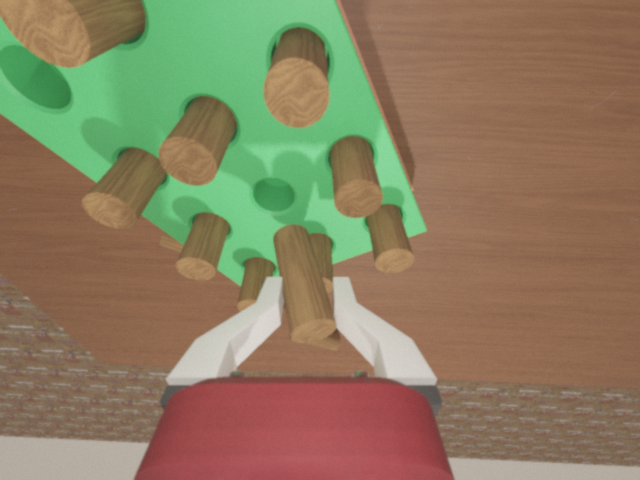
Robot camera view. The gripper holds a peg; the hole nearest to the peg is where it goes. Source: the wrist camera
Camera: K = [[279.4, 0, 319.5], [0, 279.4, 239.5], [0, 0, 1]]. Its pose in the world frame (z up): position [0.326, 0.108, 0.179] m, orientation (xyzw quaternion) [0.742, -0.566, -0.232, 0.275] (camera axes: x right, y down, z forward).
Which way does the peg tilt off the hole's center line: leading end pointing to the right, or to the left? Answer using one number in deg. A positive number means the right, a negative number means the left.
-13
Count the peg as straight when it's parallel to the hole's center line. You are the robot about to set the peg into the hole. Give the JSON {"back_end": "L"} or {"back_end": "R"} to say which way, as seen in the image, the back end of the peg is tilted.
{"back_end": "R"}
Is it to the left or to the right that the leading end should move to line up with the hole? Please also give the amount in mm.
left, 12.0 mm
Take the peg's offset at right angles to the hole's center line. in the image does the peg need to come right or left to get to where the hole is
left
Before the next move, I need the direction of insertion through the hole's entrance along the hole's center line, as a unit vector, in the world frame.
[0.07, 0.07, -1.00]
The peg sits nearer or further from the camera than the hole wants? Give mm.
Further, 15.4 mm.
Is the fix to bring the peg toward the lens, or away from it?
Toward the lens, 15.4 mm.
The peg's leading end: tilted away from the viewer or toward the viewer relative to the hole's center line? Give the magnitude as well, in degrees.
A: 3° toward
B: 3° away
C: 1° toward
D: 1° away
B
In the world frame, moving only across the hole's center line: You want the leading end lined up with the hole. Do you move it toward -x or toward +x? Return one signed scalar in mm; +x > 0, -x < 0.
14.4
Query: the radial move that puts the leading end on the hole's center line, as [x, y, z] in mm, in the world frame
[14.4, 13.0, 1.9]
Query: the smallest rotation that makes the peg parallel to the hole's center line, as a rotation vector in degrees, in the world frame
[-13, -4, -1]
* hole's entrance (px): [273, 197]
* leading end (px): [290, 237]
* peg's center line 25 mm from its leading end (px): [299, 272]
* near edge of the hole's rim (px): [275, 180]
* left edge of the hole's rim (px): [252, 194]
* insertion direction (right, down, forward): [-0.01, -0.73, 0.68]
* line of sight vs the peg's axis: 46°
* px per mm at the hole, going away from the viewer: 1.4
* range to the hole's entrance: 15.8 cm
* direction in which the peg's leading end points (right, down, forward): [-0.24, -0.71, 0.67]
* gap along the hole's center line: 14.1 mm
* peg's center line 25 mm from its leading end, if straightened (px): [288, 273]
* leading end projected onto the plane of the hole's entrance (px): [292, 220]
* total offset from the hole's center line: 19.5 mm
